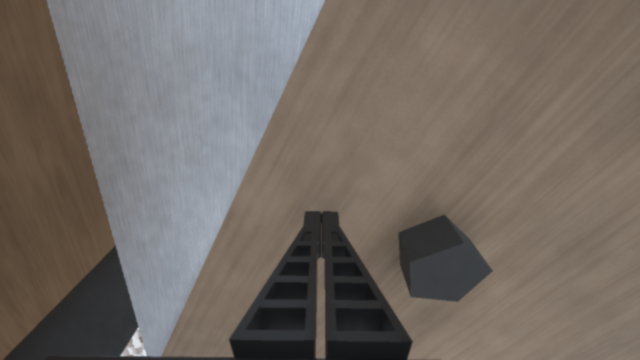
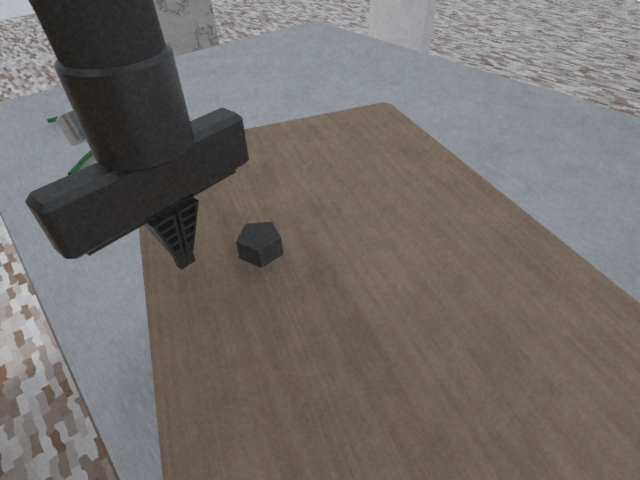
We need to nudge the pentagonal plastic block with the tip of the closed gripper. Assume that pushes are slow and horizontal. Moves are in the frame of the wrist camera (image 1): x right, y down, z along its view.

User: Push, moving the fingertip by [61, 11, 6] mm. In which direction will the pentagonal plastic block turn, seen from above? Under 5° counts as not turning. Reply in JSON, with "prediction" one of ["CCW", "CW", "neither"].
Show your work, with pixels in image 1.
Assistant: The push goes from [321, 218] to [445, 240].
In image 1, it goes mostly right.
The center of mass is at [438, 259]. Projected to the push's height, it's at [440, 265].
The push's line passes above the center of mass.
Pushing right, above the center of mass, turns it clockwise.
Answer: {"prediction": "CW"}
